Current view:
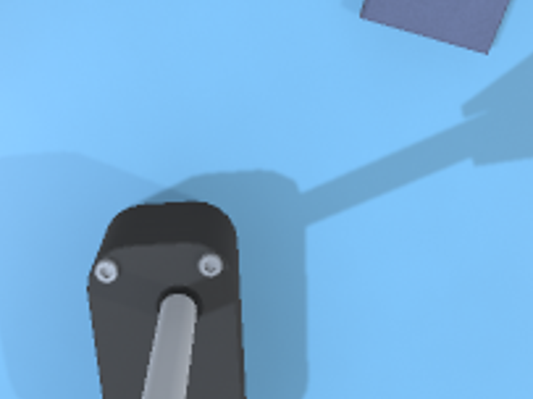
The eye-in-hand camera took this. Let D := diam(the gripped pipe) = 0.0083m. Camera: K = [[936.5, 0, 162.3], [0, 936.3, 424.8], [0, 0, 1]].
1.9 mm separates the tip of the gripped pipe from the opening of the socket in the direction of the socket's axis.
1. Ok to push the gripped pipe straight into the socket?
Yes. It's lined up and straight, so push it straight in.
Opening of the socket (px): (179, 306)
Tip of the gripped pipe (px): (178, 310)
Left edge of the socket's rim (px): (159, 303)
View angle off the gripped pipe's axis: 24.4 degrees
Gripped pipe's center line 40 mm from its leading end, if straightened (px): (164, 393)
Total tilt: 0.0 degrees
